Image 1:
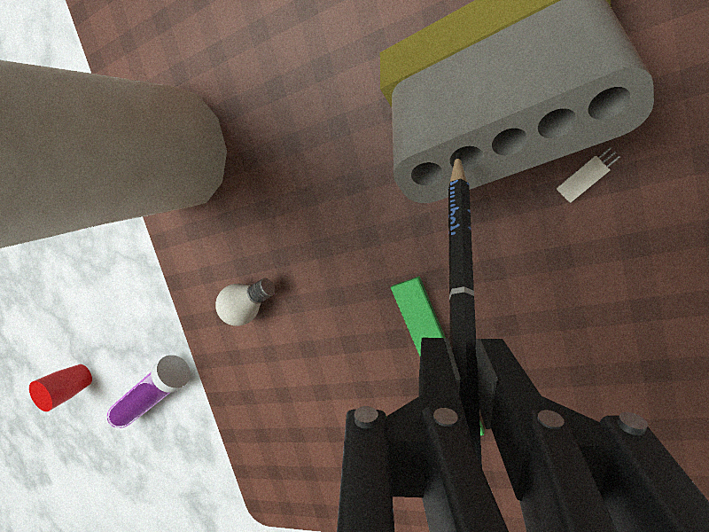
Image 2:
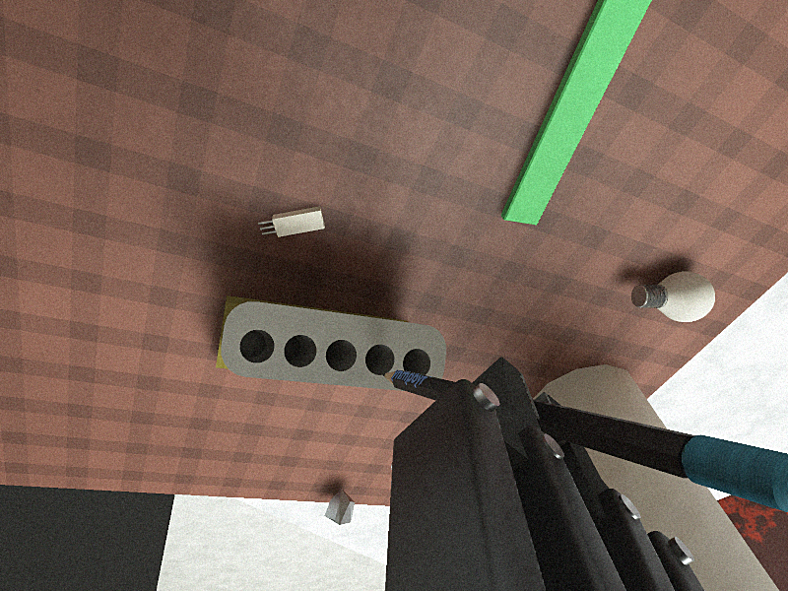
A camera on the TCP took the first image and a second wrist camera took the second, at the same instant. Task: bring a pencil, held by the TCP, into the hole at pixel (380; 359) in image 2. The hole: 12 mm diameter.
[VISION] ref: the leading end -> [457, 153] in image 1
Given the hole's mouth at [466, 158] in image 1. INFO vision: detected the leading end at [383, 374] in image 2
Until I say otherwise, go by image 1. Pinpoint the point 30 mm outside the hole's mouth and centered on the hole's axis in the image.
[476, 222]

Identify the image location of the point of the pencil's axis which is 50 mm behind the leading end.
[460, 272]

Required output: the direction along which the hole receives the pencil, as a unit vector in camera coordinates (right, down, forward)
[0.03, -0.83, 0.55]

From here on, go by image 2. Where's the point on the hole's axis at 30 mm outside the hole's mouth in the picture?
[407, 364]

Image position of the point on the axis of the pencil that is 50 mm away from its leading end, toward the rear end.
[448, 392]

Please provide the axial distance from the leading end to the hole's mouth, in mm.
2 mm

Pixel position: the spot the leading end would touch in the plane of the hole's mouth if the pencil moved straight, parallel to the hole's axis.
[382, 374]

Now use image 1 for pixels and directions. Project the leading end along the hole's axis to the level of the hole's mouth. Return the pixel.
[457, 150]

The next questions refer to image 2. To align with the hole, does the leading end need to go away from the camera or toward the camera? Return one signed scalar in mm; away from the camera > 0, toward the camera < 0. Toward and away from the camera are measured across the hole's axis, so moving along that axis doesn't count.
-2

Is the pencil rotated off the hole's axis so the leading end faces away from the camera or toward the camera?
toward

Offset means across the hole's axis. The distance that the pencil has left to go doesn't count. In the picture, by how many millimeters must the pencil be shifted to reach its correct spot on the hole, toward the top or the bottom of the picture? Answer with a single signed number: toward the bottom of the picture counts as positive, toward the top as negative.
-5 mm

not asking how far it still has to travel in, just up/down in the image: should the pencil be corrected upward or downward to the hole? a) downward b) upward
b

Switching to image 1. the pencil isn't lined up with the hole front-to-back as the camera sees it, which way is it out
forward, toward the camera

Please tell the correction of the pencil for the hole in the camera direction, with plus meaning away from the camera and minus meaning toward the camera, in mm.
+5 mm

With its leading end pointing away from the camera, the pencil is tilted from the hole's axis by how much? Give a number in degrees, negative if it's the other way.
0
